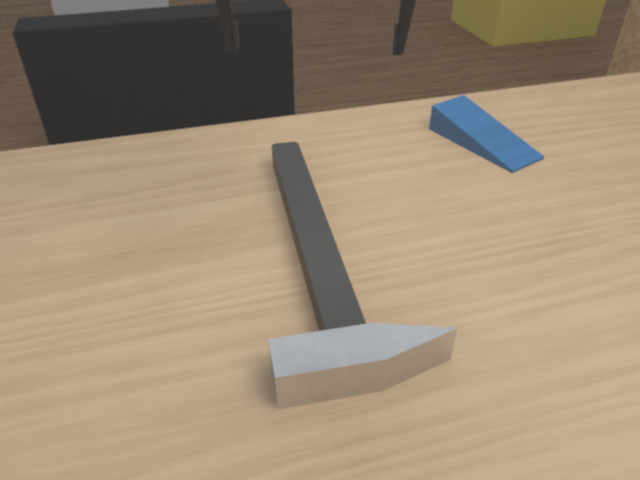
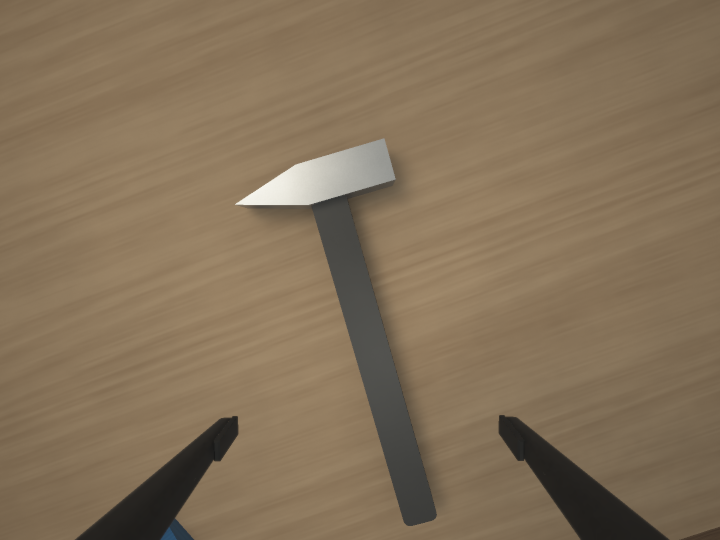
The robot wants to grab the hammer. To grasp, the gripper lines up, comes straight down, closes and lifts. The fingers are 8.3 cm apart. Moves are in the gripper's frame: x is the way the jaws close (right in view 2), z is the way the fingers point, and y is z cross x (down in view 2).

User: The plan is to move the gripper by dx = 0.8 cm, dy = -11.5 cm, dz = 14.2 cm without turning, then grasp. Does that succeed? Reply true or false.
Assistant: false

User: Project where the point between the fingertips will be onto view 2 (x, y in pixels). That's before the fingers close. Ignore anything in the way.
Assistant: (376, 158)

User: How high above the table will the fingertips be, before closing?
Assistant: 0.5 cm
